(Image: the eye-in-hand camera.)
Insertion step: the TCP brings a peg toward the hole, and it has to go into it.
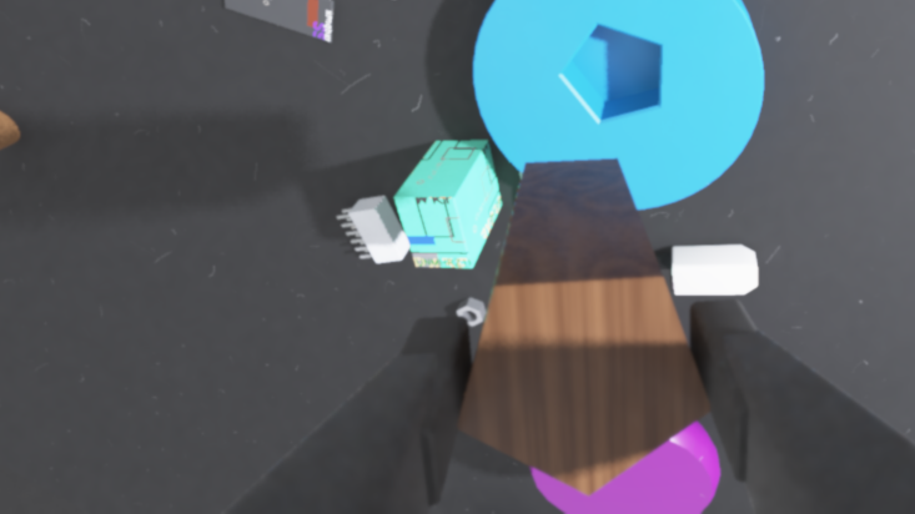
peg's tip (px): (574, 220)
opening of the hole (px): (615, 76)
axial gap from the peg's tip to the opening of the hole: 81.7 mm
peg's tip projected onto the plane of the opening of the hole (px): (608, 90)
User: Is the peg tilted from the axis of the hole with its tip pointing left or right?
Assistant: left
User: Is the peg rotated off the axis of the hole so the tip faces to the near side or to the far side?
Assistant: far side
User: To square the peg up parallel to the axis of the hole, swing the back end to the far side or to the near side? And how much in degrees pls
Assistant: 19° to the far side
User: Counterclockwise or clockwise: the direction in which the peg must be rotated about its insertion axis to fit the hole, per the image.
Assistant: clockwise
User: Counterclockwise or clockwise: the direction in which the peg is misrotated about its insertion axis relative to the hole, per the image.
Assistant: counterclockwise
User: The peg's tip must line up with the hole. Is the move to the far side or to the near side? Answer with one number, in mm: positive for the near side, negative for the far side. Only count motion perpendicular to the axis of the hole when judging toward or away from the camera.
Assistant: 6.3
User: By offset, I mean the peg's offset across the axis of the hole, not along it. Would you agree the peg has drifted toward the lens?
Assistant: No
